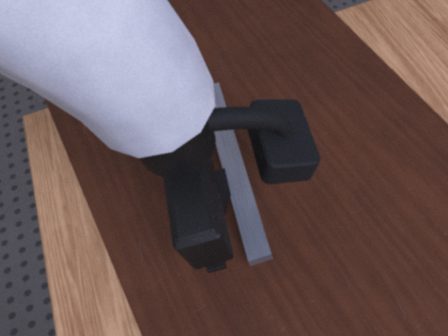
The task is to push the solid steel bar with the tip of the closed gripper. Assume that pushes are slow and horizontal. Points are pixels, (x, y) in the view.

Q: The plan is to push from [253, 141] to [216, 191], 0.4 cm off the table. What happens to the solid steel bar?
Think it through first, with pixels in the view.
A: In the view, it goes mostly down.
The center of mass is at [232, 164].
The push's line passes through the center of mass.
Pushing down, through the center of mass, slides it with almost no turn.
Answer: It slides along with almost no turn.
